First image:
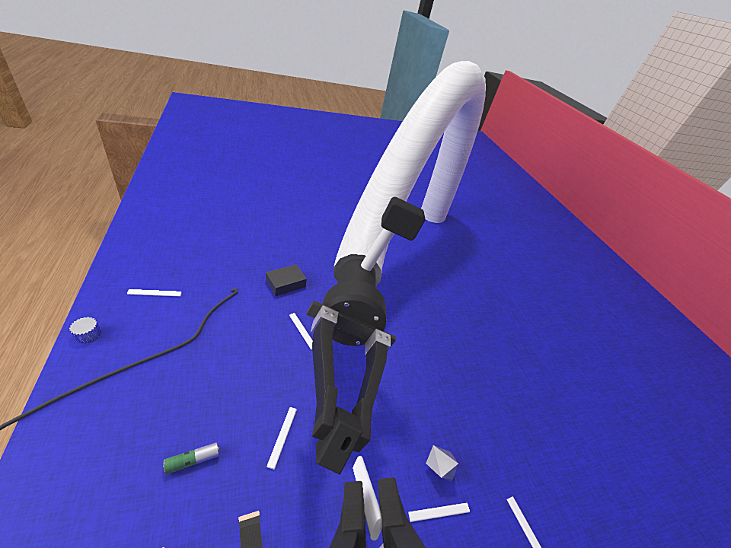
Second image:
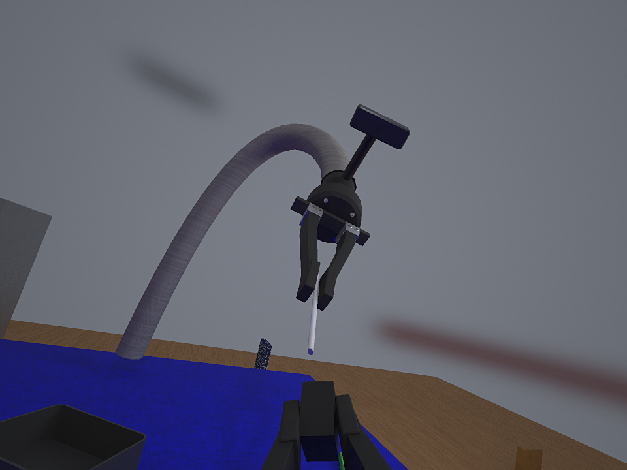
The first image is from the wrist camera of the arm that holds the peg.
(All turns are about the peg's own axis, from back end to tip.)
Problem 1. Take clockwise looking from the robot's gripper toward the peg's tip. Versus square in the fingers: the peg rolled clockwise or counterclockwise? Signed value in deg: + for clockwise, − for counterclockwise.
31.6
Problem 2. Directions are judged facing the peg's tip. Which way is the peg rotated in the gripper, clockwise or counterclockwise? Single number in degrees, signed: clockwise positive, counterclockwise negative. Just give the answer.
-31.6
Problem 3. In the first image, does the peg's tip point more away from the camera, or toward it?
Away
